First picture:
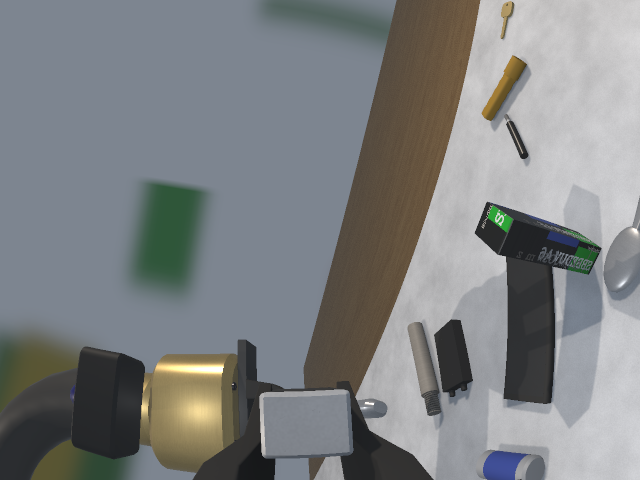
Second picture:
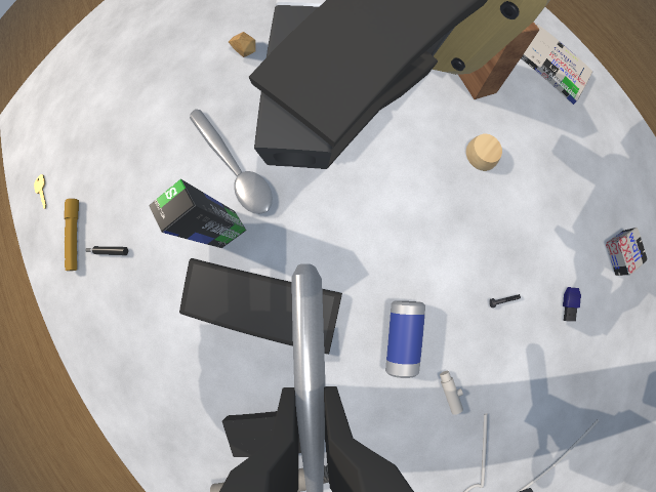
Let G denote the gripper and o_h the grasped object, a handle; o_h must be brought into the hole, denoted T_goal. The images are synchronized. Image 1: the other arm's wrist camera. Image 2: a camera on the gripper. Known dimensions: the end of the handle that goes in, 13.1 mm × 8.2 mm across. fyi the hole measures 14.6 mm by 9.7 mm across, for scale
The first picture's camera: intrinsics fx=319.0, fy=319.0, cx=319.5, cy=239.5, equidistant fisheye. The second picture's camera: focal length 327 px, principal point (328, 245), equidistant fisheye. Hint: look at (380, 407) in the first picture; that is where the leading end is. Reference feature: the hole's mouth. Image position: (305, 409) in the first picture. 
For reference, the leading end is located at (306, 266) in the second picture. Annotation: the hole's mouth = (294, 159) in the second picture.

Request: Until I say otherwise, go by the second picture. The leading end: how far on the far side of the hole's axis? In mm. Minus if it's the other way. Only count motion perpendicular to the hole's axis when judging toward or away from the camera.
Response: 34

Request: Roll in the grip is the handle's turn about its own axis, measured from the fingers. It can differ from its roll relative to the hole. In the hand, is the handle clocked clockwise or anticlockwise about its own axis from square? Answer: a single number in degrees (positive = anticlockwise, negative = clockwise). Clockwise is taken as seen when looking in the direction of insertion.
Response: 22

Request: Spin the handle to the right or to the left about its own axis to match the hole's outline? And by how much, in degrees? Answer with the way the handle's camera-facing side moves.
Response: right, 22°

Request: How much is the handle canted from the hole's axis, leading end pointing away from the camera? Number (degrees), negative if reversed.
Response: 21

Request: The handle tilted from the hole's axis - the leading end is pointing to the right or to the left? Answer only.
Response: left

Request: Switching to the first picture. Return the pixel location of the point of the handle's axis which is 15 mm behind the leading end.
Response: (364, 409)

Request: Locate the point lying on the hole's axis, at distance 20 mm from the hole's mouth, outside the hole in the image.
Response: (305, 405)

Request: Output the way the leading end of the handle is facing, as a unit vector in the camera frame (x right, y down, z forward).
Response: [0.39, -0.49, -0.78]

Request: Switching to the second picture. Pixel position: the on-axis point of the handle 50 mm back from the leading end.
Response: (311, 415)

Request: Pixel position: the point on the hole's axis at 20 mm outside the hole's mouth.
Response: (288, 245)

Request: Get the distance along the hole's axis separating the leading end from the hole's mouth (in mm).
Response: 29 mm

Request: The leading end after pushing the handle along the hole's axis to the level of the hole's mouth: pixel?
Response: (313, 180)

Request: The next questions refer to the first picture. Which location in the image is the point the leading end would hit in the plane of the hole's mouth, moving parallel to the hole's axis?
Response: (398, 412)
